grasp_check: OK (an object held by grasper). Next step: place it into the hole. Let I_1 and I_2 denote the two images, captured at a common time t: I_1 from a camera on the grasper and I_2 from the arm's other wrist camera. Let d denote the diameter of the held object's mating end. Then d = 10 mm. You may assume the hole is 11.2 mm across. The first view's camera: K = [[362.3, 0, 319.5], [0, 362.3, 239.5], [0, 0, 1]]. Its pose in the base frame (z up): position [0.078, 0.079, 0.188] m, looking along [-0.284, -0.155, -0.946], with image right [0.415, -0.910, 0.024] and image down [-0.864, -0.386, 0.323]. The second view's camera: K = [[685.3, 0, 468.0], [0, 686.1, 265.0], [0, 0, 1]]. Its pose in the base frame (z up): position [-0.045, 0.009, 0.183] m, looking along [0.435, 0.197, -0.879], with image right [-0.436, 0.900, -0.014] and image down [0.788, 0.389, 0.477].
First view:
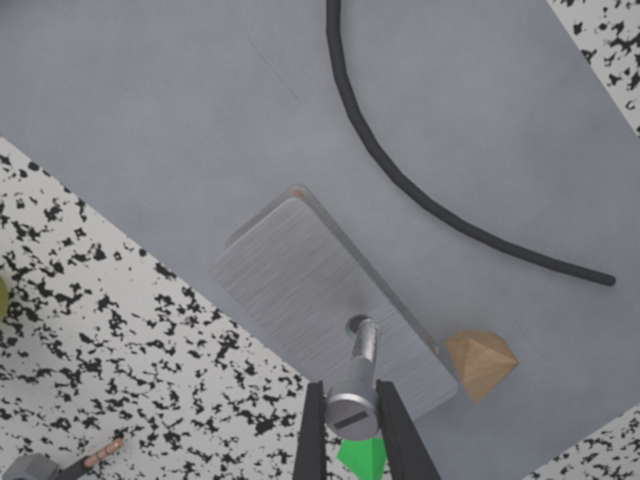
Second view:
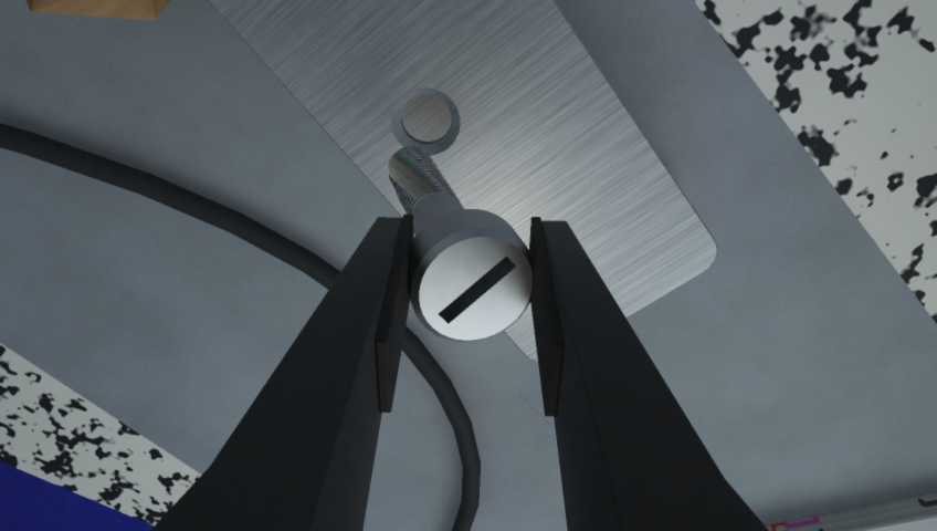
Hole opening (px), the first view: [360, 327]
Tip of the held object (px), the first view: [370, 328]
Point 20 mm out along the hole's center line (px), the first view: [366, 353]
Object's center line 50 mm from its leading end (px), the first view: [352, 413]
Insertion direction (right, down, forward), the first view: [-0.02, -0.32, 0.95]
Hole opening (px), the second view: [425, 122]
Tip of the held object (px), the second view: [410, 168]
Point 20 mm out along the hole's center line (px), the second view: [418, 152]
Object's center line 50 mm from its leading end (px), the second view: [471, 280]
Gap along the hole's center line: 10.8 mm
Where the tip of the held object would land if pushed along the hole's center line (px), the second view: [414, 151]
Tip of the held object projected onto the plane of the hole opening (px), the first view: [366, 315]

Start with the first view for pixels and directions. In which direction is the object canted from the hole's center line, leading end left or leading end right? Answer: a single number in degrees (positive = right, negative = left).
15

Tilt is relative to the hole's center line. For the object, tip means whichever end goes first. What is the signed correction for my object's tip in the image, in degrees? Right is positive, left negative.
-15°

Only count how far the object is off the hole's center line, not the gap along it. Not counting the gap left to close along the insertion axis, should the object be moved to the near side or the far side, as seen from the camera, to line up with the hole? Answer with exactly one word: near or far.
far
